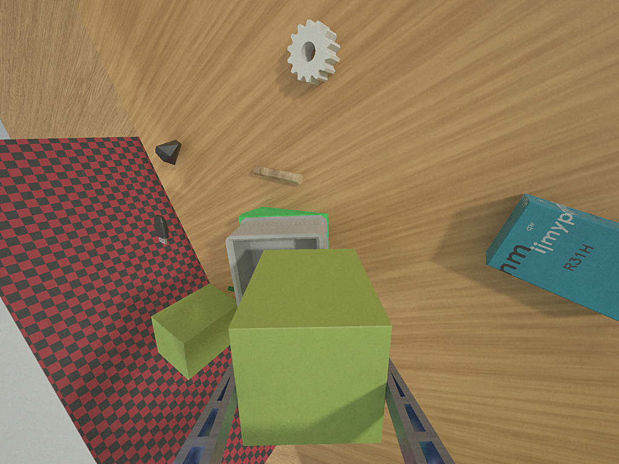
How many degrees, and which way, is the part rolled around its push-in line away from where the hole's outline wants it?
3° clockwise.
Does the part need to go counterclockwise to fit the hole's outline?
Yes
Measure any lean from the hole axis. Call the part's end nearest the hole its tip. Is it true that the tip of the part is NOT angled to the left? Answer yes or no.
no
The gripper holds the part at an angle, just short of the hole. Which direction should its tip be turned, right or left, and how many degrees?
Right, 4 degrees
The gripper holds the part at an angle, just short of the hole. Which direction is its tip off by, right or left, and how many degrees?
Left, 4 degrees
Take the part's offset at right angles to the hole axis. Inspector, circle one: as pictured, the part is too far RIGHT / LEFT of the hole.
Right
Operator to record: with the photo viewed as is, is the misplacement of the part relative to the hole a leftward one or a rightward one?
Rightward
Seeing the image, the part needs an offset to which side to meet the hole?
The left
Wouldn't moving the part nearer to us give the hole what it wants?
No
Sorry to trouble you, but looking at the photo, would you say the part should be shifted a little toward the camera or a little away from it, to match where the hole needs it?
away
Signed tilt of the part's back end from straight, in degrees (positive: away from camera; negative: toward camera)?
-4°
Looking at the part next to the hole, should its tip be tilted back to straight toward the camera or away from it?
Its tip should be tilted back toward the camera.
